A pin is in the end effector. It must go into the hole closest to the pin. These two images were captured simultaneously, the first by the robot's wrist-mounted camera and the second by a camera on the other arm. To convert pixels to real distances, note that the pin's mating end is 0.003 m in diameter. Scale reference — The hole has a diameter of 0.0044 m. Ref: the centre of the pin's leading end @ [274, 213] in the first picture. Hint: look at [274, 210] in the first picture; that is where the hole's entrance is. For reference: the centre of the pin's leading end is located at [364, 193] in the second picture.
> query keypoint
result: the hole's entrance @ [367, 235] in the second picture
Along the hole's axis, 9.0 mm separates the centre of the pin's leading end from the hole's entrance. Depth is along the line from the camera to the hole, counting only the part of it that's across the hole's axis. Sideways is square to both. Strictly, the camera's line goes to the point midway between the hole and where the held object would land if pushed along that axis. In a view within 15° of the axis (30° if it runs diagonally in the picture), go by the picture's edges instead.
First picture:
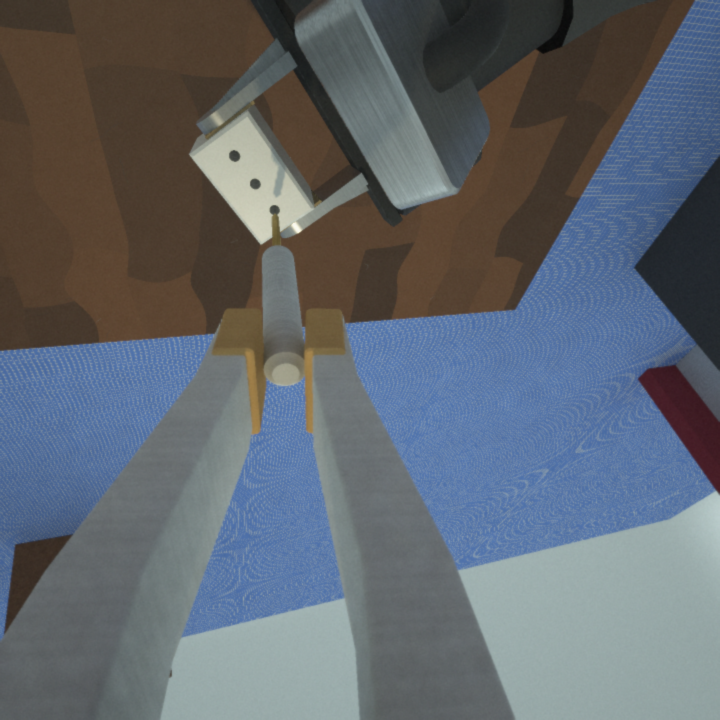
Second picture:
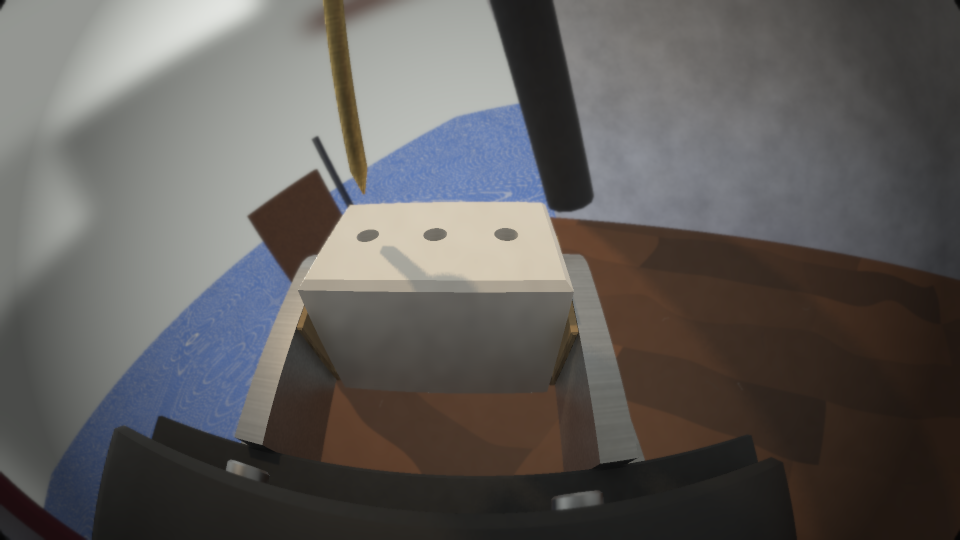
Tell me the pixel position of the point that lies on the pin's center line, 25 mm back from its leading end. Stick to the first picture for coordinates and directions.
[276, 240]

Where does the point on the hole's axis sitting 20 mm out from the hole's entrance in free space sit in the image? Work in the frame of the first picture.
[275, 227]

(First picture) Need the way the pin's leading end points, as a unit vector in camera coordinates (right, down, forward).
[-0.15, -0.60, 0.79]

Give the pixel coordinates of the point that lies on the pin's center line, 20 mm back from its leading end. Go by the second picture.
[342, 78]

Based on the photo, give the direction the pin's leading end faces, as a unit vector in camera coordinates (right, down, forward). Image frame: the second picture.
[0.04, 0.79, 0.61]

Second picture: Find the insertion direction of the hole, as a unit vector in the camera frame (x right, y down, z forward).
[0.00, 0.78, 0.62]

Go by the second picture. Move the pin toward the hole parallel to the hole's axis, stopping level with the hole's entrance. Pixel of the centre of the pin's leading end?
[372, 237]

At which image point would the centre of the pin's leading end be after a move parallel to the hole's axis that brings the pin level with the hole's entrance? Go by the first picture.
[274, 206]

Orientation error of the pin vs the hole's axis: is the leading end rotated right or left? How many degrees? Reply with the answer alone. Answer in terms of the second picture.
Right, 2°

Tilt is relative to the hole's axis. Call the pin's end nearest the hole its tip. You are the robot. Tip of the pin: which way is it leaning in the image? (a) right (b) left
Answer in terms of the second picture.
a

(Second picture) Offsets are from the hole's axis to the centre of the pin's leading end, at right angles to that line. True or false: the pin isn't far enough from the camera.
True

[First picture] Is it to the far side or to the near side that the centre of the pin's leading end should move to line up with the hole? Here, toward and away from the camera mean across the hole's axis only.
Far side

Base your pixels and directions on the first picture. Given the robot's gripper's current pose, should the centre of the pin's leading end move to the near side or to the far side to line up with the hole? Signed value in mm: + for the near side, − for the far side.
-1
